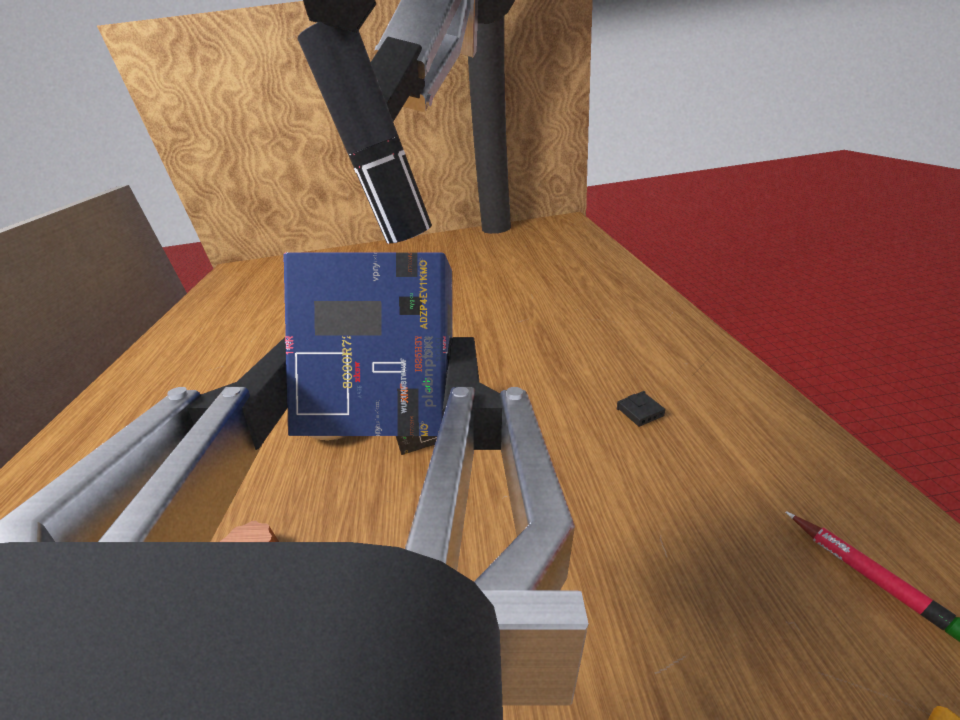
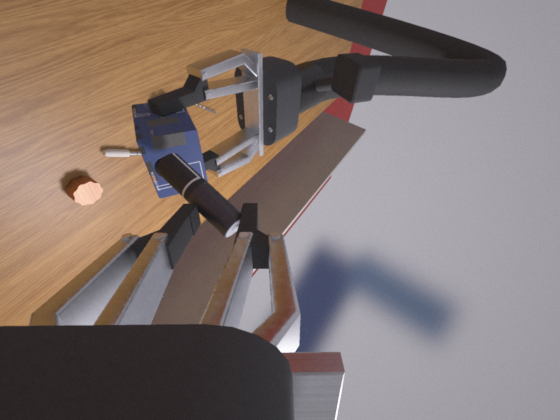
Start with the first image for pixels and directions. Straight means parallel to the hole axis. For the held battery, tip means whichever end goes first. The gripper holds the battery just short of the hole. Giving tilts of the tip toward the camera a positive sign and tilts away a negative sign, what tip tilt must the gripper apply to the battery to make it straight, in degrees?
+23.1°
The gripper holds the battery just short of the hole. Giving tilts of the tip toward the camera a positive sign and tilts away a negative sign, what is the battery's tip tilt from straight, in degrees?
-23.1°
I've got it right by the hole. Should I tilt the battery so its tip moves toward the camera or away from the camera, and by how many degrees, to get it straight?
Tip toward the camera, 23.1°
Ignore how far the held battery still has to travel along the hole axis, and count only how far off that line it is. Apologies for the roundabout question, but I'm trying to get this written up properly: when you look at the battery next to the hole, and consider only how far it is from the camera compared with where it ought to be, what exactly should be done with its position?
Move it farther from the camera
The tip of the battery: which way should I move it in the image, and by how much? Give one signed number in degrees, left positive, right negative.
22.9°
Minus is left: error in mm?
9.8 mm
